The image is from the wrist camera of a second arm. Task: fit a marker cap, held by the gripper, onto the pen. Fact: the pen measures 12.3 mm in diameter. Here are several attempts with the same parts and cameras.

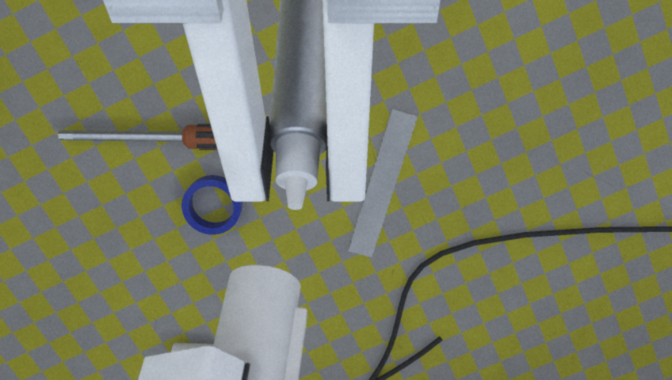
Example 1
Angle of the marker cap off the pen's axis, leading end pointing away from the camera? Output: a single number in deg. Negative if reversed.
6
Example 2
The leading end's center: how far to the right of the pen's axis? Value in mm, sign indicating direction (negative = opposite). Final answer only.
-6
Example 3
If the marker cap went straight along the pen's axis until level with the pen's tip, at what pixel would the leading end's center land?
(272, 190)

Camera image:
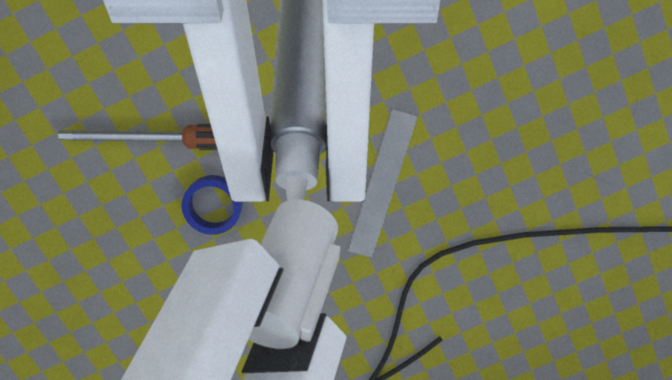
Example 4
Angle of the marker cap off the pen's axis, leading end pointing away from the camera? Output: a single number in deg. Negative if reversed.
13
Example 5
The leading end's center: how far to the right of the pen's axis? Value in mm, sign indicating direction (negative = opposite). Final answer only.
3
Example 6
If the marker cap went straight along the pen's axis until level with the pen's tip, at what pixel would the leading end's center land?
(308, 200)

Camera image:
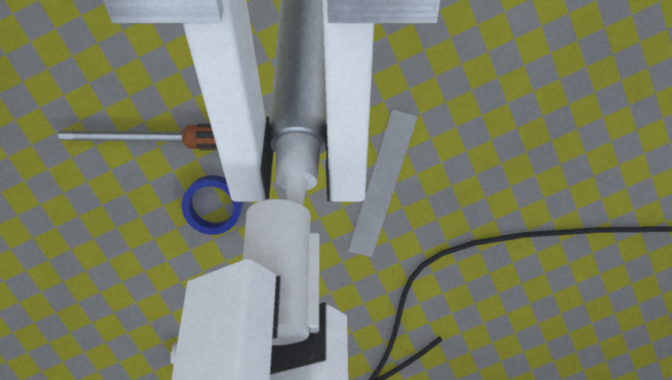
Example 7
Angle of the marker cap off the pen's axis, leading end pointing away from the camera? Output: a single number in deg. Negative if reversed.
3
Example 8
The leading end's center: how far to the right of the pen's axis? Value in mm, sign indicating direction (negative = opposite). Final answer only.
-4
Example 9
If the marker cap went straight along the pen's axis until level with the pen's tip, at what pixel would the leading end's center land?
(279, 203)

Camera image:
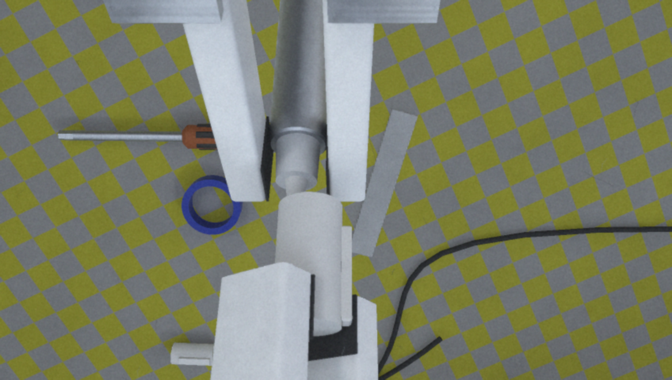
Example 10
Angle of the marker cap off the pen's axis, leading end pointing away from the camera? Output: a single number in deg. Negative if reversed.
0
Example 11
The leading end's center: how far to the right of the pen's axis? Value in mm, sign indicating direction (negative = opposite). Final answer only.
4
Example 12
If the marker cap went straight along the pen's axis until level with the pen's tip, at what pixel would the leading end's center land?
(310, 201)

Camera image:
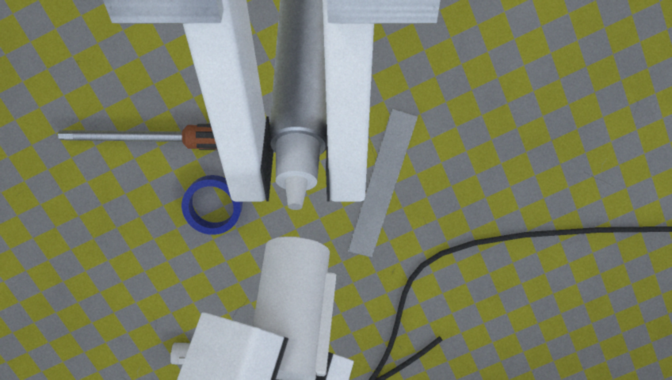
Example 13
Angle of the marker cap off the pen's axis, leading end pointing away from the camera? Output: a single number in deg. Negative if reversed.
-3
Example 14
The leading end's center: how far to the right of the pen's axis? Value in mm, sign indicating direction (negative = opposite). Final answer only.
1
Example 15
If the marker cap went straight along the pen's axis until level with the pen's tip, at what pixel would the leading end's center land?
(299, 209)
